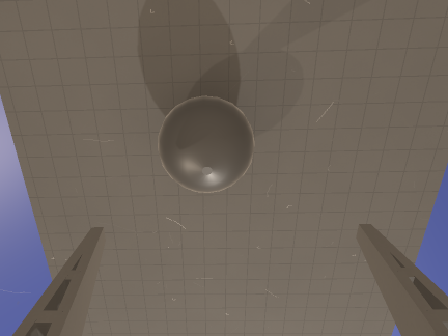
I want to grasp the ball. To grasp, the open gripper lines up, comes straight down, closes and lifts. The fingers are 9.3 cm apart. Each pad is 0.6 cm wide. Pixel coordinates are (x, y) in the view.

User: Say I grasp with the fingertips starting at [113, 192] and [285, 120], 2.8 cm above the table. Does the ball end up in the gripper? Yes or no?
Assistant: Yes
